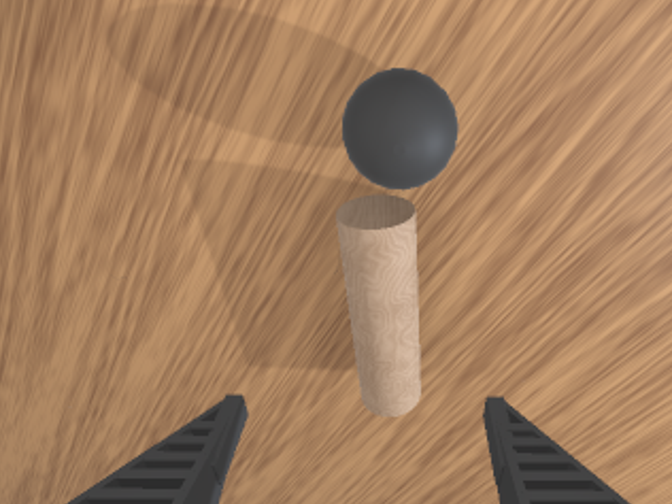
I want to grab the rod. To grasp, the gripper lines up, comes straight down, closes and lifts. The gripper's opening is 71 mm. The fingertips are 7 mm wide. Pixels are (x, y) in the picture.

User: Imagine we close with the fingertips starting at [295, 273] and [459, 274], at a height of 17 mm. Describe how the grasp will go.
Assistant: It's held firmly, and lifts cleanly.
